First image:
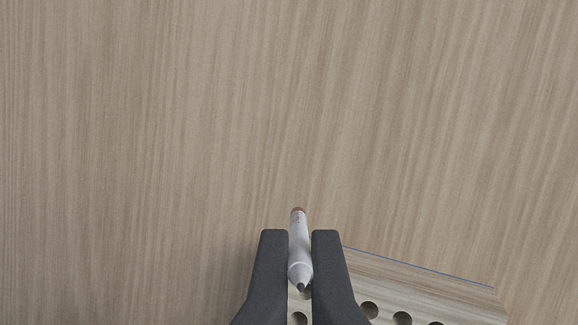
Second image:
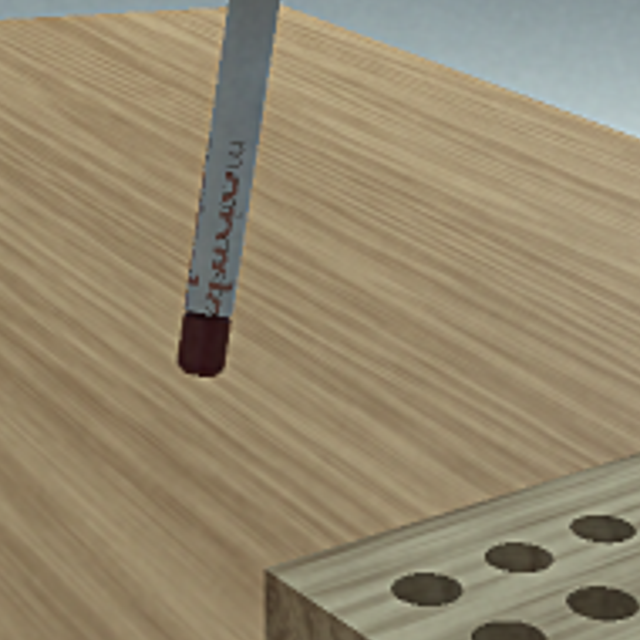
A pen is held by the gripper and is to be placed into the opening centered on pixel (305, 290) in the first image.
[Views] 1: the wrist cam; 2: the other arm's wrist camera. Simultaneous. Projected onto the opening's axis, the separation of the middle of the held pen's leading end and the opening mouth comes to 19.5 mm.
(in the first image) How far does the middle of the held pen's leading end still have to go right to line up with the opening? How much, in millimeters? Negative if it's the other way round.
-0.5
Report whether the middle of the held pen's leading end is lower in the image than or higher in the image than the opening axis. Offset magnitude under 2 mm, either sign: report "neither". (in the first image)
higher
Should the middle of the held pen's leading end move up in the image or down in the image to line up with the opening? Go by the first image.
down
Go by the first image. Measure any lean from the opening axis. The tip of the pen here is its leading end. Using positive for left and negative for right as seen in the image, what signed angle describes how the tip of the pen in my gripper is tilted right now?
13°
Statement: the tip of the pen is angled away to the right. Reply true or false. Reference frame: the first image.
false
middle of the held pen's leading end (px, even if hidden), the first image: (298,214)
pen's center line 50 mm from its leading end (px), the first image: (299,243)
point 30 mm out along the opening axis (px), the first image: (291,316)
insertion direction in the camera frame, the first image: [0.24, -0.08, 0.97]
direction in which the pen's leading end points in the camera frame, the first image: [0.01, -0.08, 1.00]
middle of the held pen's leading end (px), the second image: (199,373)
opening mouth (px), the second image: (427,589)
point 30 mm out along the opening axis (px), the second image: (434,375)
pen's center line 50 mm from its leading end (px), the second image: (251,24)
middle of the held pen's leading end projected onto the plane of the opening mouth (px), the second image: (202,495)
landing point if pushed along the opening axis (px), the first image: (306,206)
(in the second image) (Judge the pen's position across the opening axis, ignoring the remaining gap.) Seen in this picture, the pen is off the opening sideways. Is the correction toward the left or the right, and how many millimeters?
Toward the right, 31.7 mm
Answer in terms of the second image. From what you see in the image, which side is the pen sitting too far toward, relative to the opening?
The left
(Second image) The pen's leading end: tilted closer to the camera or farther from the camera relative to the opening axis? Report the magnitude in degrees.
closer, 10°
